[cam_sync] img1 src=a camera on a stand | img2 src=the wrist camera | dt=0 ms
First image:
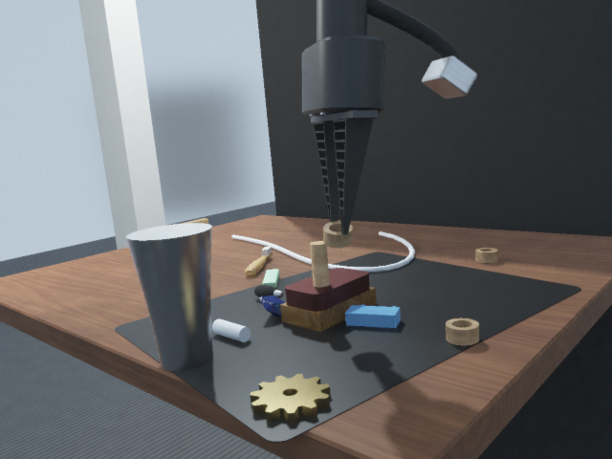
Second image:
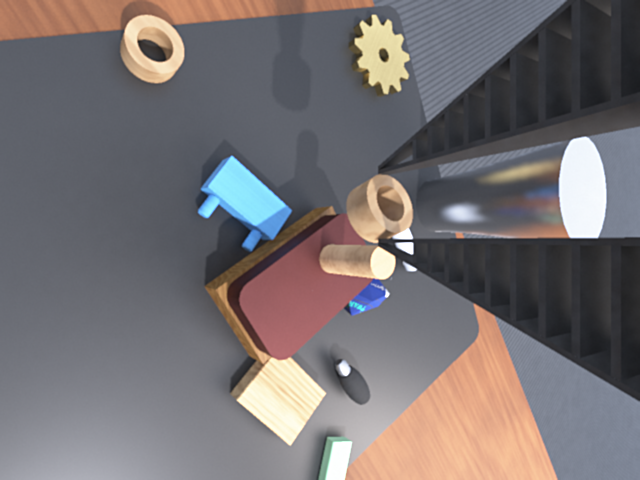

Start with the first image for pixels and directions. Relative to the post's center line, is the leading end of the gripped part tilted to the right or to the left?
left

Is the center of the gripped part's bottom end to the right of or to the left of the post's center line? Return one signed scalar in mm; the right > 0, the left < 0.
18.7

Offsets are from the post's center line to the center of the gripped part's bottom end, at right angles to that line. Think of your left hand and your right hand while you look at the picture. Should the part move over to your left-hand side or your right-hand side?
It should move over to the left-hand side.

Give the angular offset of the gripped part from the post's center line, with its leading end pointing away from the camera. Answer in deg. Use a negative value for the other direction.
17

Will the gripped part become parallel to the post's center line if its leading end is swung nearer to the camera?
yes

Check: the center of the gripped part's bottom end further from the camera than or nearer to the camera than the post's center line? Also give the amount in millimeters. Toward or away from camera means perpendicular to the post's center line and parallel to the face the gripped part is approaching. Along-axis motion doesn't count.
nearer, 17.8 mm

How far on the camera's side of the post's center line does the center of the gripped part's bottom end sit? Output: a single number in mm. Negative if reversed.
17.8
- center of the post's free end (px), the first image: (318, 242)
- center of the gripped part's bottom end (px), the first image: (337, 241)
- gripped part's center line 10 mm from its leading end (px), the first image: (337, 231)
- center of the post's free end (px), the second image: (383, 262)
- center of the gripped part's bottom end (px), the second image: (369, 214)
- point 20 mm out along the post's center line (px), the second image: (415, 264)
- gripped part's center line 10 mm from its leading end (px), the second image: (384, 206)
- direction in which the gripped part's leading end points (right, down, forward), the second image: [-0.57, 0.29, 0.77]
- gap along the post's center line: 4.0 mm
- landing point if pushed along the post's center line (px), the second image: (363, 214)
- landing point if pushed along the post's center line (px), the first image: (338, 245)
